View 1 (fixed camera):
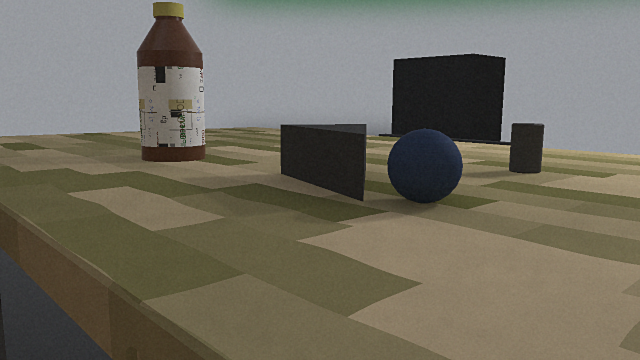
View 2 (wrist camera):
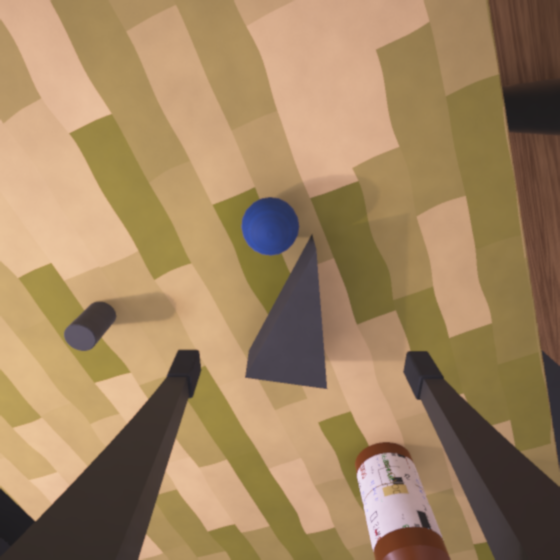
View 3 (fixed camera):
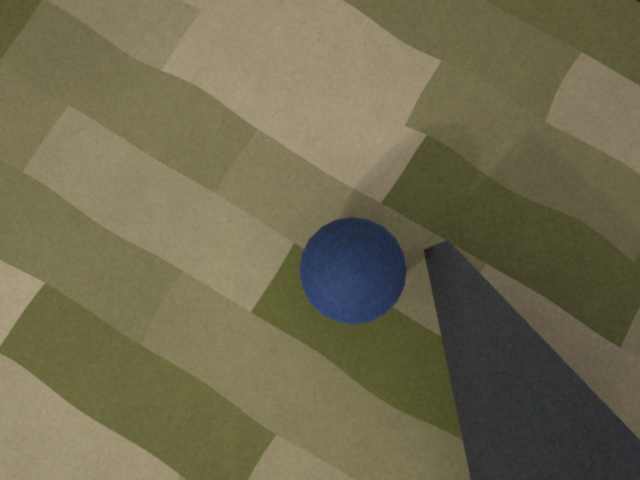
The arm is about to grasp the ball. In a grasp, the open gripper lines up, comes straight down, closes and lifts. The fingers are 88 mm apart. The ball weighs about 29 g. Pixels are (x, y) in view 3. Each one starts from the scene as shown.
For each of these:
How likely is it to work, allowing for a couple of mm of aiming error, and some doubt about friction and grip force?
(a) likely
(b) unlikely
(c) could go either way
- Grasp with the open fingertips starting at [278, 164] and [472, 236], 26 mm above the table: b
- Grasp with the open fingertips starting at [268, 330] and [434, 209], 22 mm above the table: a
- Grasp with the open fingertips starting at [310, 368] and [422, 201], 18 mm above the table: a
